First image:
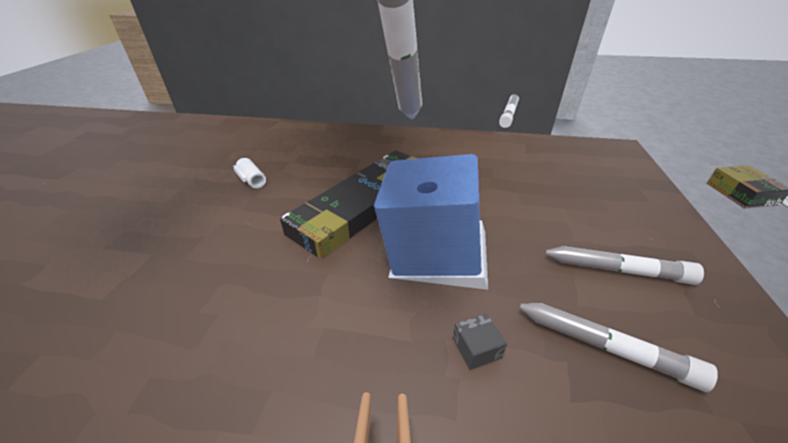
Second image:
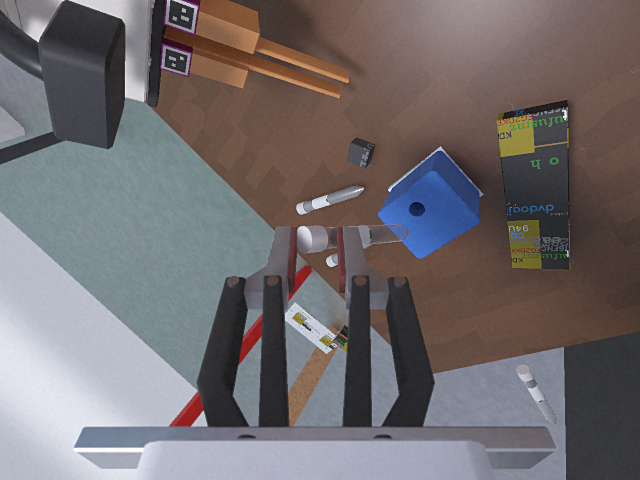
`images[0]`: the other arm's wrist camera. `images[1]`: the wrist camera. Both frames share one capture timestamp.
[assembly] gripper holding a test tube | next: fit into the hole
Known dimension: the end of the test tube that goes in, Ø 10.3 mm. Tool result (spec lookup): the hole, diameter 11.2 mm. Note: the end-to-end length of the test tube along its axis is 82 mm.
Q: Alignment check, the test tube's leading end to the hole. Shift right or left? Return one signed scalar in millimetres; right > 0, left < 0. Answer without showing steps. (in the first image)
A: 2.4
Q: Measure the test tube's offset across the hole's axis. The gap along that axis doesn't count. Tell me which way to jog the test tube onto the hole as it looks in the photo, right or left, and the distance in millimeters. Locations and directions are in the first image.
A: Right, 2.4 millimeters
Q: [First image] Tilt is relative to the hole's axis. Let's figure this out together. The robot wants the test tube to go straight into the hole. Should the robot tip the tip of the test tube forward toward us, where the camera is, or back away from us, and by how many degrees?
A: Forward toward us, 34 degrees.
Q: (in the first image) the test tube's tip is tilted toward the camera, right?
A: no
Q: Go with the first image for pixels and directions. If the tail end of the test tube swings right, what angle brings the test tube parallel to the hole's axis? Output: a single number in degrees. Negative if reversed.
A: -1
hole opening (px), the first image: (427, 187)
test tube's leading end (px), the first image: (411, 116)
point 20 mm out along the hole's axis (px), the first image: (422, 153)
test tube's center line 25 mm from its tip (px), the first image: (406, 78)
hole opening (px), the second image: (416, 209)
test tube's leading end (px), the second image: (408, 232)
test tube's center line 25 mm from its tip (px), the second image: (382, 233)
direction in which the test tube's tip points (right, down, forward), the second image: [0.75, -0.06, 0.66]
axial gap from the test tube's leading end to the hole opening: 39.4 mm
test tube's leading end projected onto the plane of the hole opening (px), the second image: (417, 206)
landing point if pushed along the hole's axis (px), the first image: (423, 189)
